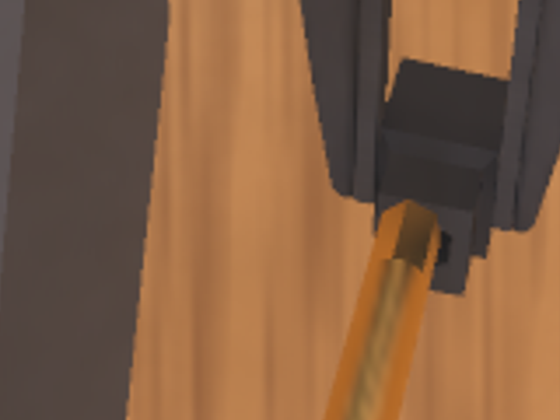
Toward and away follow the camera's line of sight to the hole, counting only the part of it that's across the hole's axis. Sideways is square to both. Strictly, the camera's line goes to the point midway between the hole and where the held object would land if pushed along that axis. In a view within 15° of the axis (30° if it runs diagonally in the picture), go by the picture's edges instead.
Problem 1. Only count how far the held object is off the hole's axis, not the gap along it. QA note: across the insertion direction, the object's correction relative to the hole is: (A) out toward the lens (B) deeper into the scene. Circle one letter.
B

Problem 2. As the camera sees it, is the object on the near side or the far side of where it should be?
the near side

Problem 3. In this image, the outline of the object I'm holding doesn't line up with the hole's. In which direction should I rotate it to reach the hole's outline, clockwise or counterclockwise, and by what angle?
Clockwise, 11°.

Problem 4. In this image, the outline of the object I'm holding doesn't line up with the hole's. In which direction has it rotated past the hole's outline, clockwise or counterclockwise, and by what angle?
Counterclockwise, 11°.
